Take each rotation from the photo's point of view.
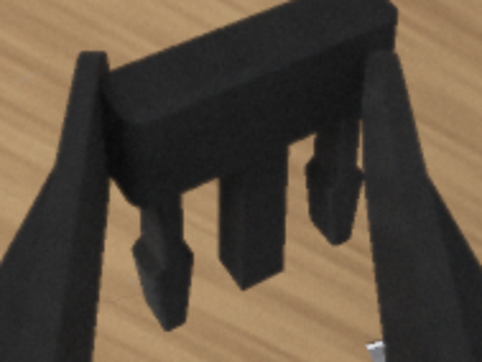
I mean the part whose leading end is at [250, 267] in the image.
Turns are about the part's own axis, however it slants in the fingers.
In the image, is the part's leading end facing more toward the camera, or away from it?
Away

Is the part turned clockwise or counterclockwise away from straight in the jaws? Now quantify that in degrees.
31° counterclockwise
